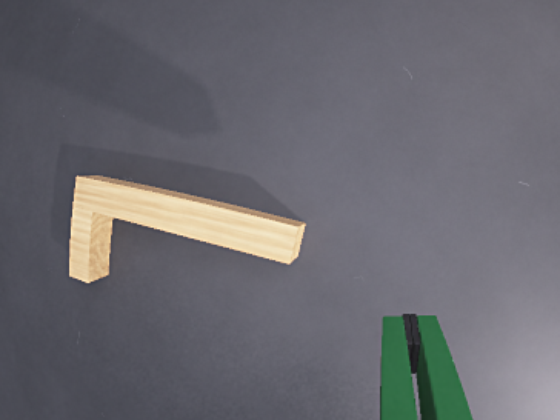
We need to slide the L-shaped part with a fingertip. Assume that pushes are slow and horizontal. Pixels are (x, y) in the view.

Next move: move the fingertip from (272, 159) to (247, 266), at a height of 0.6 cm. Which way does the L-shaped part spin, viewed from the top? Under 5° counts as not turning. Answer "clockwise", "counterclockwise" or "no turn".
clockwise

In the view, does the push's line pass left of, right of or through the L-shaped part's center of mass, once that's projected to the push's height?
Right of it

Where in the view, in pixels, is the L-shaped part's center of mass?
(152, 219)

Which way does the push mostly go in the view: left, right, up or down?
down
